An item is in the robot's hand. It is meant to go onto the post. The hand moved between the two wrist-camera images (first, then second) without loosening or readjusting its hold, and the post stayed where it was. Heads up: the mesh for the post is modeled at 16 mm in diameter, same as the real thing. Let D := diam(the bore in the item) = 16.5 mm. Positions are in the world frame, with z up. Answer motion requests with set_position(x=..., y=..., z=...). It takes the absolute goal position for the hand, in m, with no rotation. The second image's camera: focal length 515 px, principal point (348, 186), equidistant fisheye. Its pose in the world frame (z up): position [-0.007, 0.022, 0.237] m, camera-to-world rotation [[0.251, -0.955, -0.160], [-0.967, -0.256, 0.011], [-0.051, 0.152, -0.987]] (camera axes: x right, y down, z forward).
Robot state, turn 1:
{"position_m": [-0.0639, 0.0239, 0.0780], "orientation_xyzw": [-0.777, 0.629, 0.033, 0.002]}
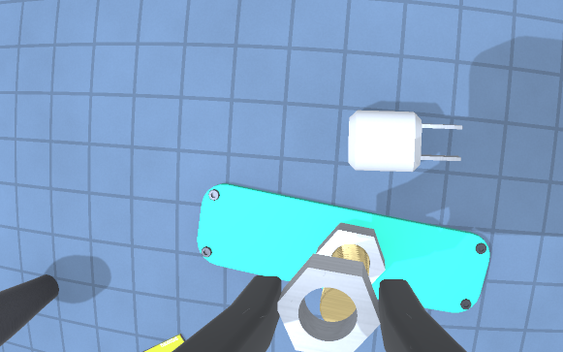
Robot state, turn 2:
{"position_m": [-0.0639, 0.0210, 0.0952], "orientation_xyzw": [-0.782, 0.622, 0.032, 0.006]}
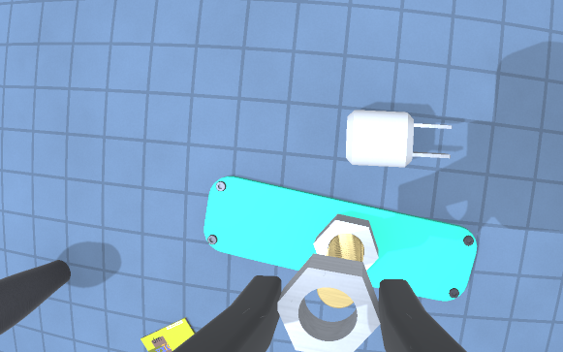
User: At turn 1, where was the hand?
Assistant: [-0.0639, 0.0239, 0.0780]

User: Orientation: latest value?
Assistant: [-0.782, 0.622, 0.032, 0.006]

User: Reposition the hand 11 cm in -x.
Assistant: set_position(x=-0.1739, y=0.0210, z=0.0952)
